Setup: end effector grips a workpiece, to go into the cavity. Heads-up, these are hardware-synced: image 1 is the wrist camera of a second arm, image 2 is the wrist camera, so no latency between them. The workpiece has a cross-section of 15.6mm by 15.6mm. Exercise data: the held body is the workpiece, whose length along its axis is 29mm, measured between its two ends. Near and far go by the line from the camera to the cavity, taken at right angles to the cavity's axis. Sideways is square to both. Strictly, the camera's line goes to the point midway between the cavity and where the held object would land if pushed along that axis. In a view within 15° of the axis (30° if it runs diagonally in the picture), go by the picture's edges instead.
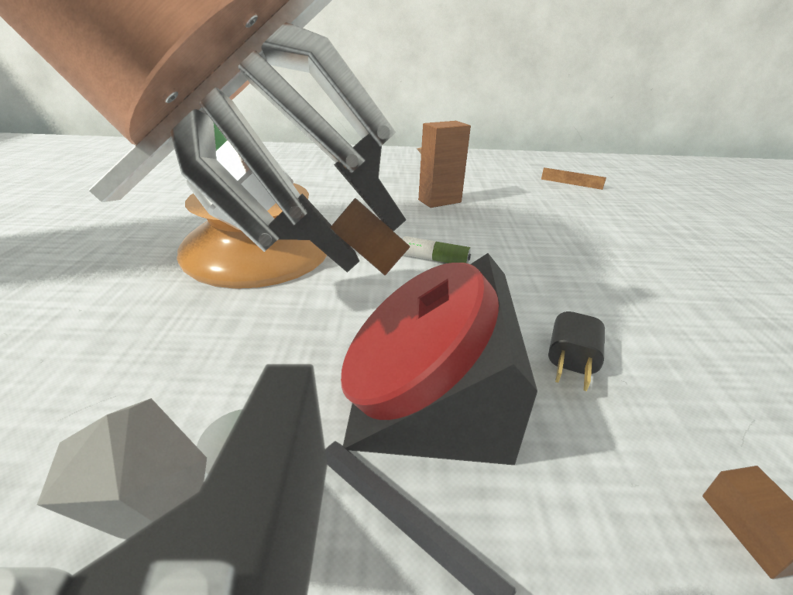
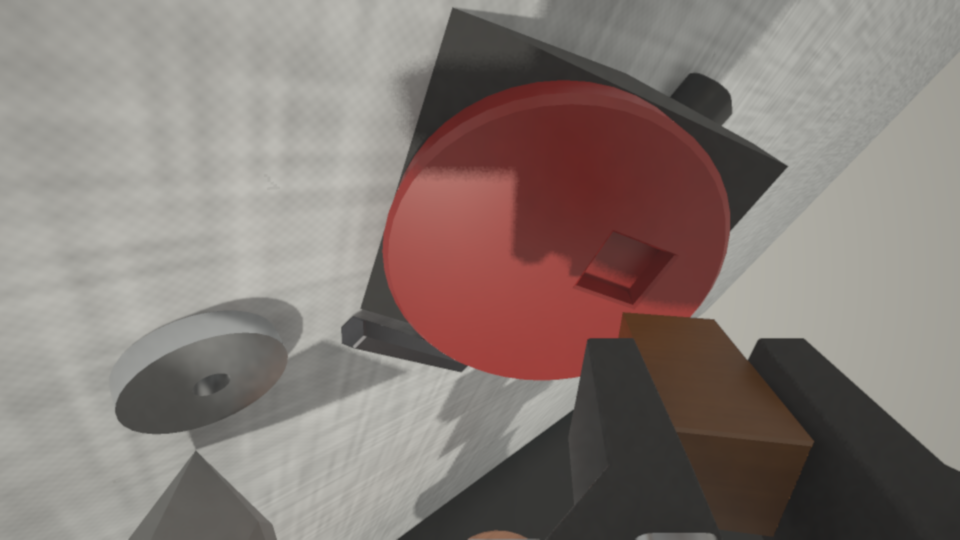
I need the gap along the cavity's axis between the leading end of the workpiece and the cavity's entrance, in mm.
24.6 mm

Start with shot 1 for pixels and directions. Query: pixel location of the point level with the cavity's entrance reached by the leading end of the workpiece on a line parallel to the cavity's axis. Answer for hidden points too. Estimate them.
(432, 298)

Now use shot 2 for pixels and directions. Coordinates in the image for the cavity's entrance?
(624, 272)

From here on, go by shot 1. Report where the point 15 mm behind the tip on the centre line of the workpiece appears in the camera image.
(369, 236)

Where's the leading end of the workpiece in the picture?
(396, 260)

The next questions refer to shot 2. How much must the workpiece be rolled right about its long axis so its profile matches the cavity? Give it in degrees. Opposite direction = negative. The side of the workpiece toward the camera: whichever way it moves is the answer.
22

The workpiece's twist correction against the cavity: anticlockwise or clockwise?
The twist correction is clockwise.

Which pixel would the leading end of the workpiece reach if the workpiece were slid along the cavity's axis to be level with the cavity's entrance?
(624, 273)

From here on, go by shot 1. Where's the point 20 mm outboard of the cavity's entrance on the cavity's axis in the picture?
(403, 267)

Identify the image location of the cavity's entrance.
(432, 298)

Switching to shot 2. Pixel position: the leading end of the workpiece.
(659, 351)

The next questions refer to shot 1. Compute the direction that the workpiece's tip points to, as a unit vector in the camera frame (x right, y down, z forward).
[0.75, 0.65, 0.13]

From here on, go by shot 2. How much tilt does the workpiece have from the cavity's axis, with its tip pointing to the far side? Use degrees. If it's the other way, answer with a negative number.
15

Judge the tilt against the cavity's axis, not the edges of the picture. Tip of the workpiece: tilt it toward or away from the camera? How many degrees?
Toward, 15°

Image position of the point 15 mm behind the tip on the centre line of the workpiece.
(685, 406)

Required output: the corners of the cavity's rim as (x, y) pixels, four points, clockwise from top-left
(613, 233), (675, 257), (633, 306), (576, 286)

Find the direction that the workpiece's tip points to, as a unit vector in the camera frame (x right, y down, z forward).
[0.13, -0.37, 0.92]

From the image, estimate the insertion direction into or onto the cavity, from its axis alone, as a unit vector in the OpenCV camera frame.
[0.02, -0.59, 0.81]

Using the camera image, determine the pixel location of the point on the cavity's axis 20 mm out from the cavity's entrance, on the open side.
(651, 333)

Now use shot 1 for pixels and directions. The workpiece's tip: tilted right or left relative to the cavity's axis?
right

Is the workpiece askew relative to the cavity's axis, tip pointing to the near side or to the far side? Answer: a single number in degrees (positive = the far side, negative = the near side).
-14
